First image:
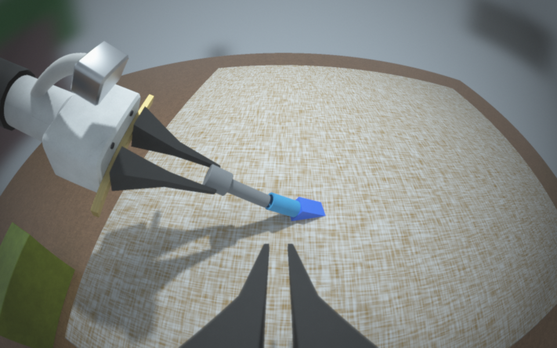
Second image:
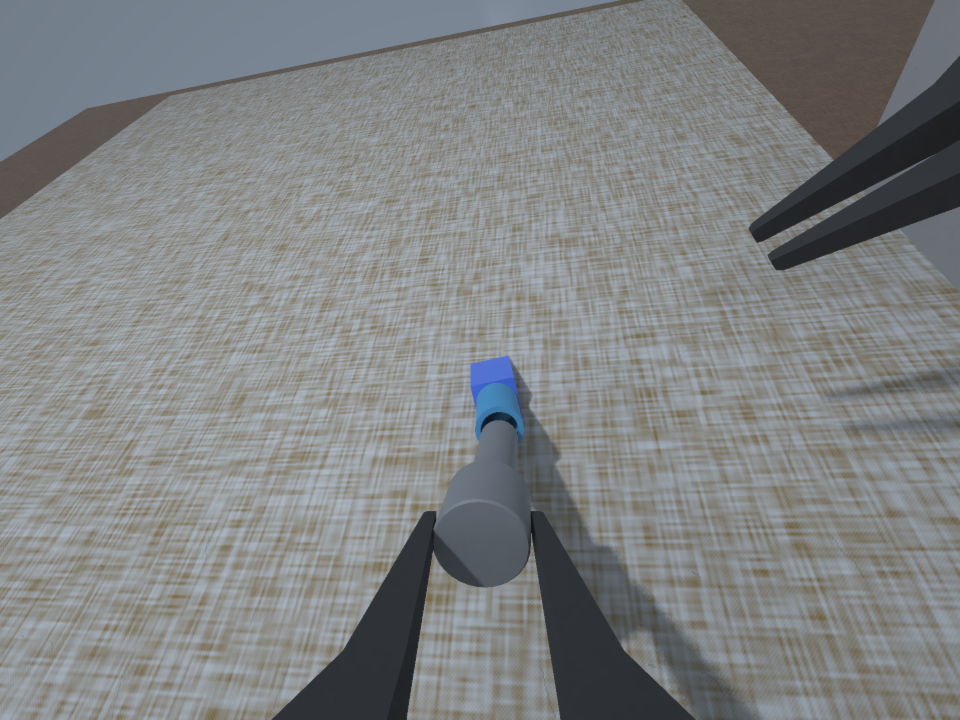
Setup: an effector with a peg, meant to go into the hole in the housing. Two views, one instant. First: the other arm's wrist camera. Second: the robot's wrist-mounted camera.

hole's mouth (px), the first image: (269, 201)
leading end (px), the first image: (267, 201)
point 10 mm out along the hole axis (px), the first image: (260, 198)
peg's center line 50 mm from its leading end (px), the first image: (220, 181)
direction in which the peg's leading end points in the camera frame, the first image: [0.81, 0.40, 0.42]
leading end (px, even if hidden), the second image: (499, 436)
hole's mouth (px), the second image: (499, 429)
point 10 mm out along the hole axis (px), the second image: (500, 440)
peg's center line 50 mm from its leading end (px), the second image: (486, 514)
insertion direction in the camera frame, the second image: [0.00, -0.21, 0.98]
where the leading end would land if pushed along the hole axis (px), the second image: (499, 435)
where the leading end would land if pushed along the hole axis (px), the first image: (268, 201)
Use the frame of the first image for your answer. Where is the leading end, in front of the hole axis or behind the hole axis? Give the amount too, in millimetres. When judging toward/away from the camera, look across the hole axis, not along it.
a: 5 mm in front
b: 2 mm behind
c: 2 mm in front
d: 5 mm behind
b
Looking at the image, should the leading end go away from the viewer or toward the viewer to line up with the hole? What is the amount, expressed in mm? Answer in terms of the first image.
toward, 2 mm
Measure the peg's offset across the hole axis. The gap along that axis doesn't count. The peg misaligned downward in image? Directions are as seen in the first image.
Yes
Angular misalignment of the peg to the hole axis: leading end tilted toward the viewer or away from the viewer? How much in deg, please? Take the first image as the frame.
toward, 3°
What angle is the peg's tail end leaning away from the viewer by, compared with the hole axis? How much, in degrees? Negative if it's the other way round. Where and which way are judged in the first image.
3
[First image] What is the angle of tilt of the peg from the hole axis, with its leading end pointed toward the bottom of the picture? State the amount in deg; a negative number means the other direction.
5
